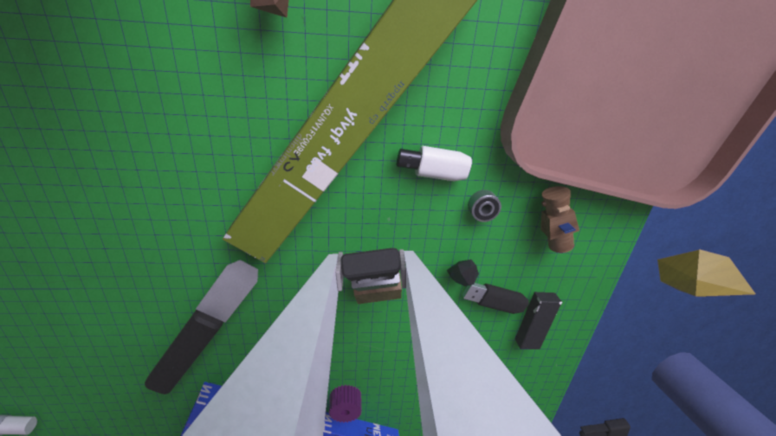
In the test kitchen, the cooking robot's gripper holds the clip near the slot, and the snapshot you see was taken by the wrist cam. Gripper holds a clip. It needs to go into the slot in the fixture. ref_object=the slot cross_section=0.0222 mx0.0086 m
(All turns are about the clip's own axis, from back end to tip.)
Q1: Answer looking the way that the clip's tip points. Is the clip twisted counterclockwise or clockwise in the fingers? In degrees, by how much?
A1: Counterclockwise, 5°
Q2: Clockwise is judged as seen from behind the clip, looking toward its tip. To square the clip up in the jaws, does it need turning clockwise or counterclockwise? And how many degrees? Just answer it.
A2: Clockwise, 5°
